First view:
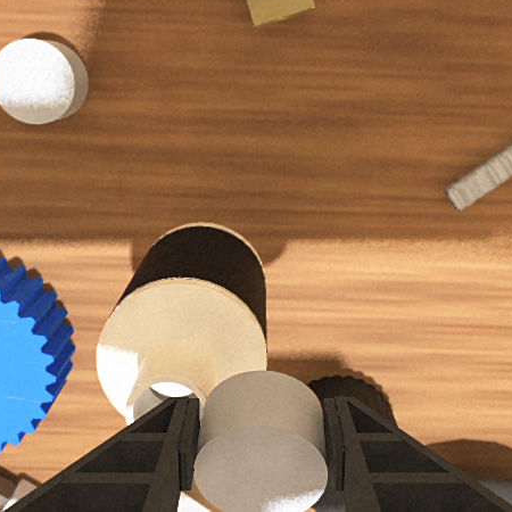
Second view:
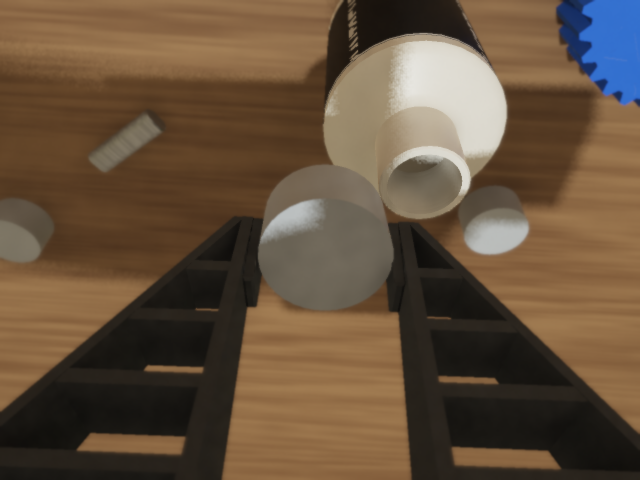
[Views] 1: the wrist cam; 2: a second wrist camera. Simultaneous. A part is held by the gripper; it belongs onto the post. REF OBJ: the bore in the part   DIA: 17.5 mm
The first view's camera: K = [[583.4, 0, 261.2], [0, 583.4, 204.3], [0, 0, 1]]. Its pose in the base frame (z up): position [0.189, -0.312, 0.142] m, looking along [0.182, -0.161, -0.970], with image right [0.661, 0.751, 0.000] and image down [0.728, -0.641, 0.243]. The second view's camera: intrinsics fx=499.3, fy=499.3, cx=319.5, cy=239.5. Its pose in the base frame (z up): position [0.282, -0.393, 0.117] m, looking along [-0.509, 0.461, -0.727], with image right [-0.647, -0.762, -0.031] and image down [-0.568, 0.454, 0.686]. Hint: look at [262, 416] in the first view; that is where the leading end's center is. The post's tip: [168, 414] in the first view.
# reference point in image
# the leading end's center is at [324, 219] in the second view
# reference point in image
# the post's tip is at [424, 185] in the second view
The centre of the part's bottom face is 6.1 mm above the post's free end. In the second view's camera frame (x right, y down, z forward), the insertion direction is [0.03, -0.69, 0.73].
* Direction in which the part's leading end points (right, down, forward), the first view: [0.03, -0.42, 0.91]
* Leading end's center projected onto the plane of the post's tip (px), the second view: [325, 198]
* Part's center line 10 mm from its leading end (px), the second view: [325, 249]
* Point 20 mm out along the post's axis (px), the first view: [148, 488]
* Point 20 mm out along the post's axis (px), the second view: [439, 263]

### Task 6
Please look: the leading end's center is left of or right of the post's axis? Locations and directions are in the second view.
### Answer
Left
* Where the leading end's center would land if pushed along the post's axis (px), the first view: [262, 397]
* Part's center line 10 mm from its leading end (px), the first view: [260, 461]

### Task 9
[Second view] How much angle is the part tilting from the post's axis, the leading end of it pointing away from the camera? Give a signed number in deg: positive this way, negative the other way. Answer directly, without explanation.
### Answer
11

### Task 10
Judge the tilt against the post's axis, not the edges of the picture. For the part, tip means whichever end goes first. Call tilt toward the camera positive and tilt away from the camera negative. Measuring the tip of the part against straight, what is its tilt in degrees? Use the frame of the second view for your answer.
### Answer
-11°

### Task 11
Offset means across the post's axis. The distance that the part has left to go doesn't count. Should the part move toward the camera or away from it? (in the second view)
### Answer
toward

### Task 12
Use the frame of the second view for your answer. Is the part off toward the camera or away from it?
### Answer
away

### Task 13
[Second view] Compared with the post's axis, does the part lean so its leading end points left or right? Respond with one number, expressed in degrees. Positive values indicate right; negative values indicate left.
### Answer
-4

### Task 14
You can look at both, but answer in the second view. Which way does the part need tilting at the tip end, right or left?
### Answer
Right

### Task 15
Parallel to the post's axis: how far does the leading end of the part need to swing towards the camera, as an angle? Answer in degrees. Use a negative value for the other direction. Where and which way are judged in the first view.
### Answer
-11

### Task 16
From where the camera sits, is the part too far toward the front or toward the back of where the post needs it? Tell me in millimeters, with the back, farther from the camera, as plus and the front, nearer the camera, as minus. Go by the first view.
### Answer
-6 mm
